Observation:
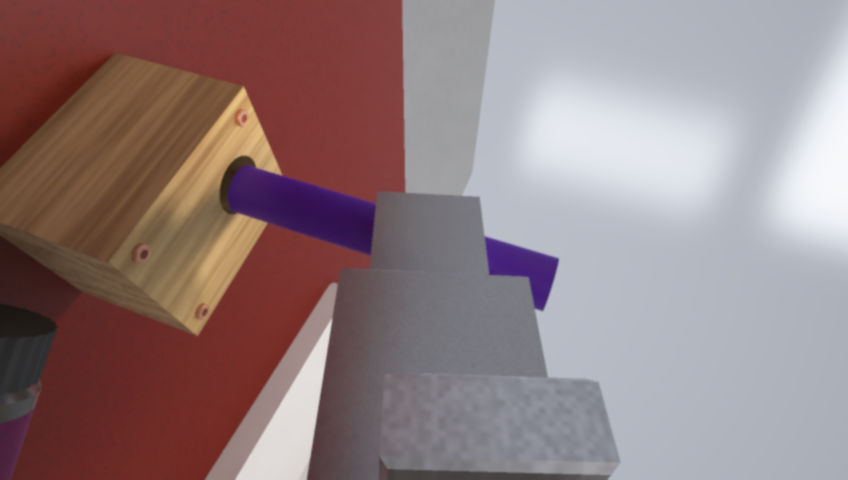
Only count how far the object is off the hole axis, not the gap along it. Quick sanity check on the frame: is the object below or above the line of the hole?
Below
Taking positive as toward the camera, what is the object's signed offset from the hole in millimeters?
-0.8 mm
